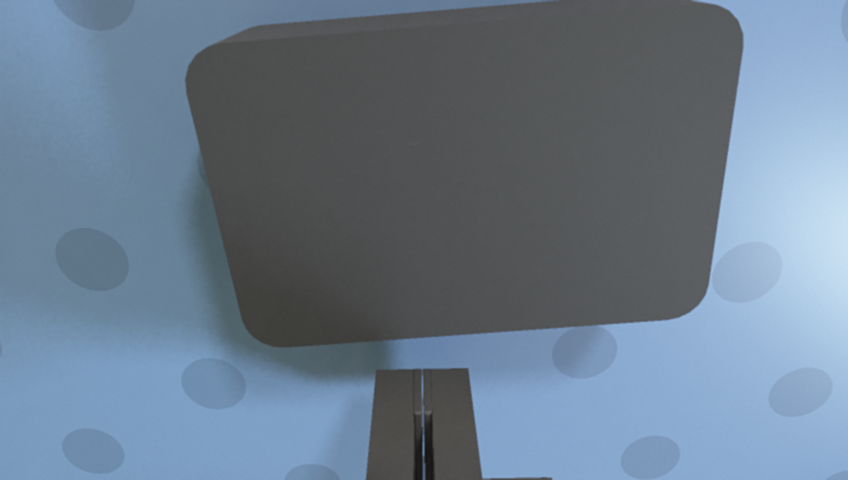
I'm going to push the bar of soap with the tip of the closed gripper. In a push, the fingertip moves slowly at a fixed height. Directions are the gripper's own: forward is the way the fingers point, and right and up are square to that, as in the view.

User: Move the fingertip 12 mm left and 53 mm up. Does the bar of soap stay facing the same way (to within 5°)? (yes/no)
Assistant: no
